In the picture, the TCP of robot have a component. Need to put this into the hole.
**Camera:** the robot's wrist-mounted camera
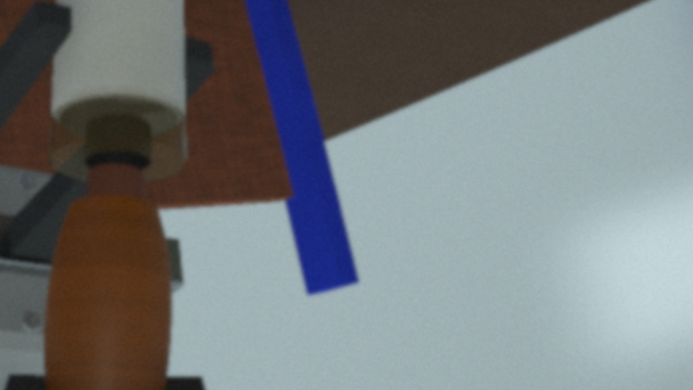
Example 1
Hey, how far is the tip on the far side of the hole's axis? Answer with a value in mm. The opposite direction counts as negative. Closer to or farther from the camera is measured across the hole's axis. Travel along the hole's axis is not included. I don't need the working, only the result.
3.7
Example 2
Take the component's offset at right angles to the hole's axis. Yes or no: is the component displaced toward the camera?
No
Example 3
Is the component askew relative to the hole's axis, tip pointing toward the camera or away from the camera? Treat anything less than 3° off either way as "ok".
ok
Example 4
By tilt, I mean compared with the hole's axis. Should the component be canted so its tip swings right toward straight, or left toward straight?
Left
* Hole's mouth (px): (117, 162)
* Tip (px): (116, 173)
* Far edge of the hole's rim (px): (117, 173)
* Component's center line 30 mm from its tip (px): (106, 362)
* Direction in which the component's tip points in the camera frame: [0.04, -0.90, 0.42]
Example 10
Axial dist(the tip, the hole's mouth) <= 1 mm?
Yes
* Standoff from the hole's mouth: 0.5 mm
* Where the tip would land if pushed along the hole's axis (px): (116, 170)
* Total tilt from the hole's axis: 3°
